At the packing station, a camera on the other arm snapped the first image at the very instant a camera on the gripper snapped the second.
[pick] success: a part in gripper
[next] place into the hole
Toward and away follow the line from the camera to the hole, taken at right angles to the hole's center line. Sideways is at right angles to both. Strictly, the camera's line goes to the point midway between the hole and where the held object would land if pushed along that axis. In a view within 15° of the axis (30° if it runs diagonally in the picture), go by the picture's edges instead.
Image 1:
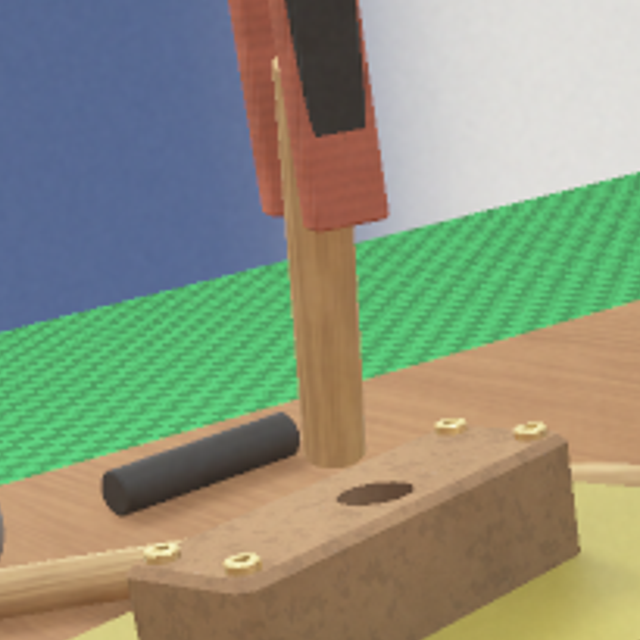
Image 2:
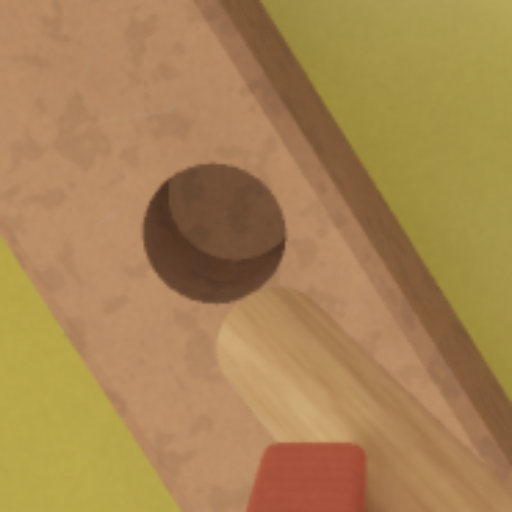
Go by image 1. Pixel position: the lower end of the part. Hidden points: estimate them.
(334, 451)

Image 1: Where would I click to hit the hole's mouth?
(375, 493)

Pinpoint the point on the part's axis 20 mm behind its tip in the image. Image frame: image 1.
(327, 345)

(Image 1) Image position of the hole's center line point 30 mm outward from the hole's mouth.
(348, 319)

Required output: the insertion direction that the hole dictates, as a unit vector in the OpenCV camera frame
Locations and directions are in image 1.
[0.15, 0.94, 0.32]

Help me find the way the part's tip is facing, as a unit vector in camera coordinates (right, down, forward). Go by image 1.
[0.05, 0.78, 0.62]

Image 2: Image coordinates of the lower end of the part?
(273, 343)

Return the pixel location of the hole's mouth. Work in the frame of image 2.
(214, 234)

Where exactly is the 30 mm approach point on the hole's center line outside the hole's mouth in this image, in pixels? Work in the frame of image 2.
(168, 323)

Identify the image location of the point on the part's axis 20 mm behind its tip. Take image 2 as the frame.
(337, 413)

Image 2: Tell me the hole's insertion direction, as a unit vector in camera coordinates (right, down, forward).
[0.00, -0.16, 0.99]

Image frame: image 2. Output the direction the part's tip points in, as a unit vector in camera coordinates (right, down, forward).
[-0.35, -0.17, 0.92]

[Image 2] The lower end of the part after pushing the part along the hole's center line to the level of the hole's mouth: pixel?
(284, 311)

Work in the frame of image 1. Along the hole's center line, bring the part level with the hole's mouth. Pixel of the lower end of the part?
(344, 511)

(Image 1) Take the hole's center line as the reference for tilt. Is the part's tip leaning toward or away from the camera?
It's leaning away from the camera.

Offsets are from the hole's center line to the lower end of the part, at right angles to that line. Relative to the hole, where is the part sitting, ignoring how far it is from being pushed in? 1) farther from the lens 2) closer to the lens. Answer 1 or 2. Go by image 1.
2

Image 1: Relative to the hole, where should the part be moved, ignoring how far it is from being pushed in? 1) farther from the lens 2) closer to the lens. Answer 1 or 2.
1

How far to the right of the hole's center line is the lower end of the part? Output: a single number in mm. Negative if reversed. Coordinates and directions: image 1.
-5.6

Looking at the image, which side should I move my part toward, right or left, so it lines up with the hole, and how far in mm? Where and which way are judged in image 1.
Right, 5.6 mm
